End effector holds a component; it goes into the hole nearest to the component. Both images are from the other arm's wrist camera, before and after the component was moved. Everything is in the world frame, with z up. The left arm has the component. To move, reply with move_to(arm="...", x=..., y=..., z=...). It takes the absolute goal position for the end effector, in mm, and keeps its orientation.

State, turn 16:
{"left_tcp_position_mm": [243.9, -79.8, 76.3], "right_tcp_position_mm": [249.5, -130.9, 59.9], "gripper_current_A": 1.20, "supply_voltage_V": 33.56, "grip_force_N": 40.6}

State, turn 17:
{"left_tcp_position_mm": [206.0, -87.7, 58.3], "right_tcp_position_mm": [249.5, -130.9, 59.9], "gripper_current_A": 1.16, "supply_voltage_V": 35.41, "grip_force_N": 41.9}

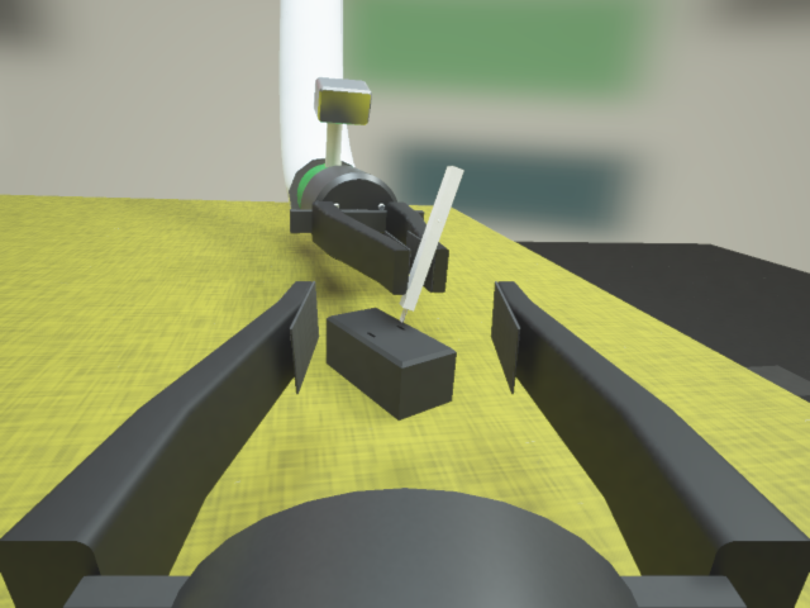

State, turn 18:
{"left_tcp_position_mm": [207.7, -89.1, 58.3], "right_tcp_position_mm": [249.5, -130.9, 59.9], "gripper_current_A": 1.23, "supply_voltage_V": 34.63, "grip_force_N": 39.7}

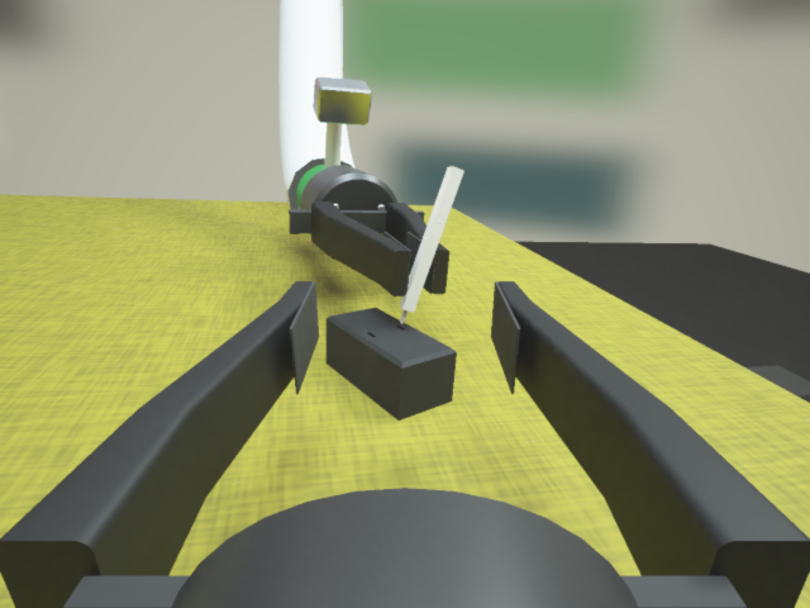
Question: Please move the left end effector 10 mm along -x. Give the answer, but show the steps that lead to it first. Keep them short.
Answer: Now at [207.7, -89.1, 58.3]
Move by [-10.0, 0.0, 0.0]
x: 207.7 - 10.0 = 197.7
y: -89.1 + 0.0 = -89.1
z: 58.3 + 0.0 = 58.3
Answer: move_to(arm="left", x=197.7, y=-89.1, z=58.3)

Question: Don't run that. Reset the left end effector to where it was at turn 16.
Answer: move_to(arm="left", x=243.9, y=-79.8, z=76.3)
